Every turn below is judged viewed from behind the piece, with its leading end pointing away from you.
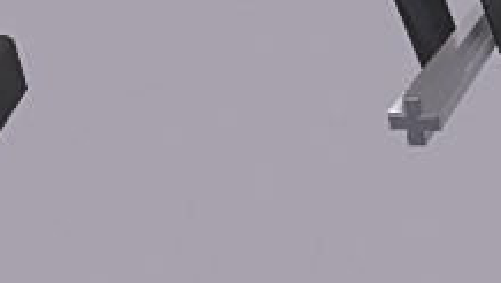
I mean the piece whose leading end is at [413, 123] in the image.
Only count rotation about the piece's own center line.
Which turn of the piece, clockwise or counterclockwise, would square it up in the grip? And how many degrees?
Clockwise, 14°
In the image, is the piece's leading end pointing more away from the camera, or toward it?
Toward
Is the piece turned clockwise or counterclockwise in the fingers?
Counterclockwise
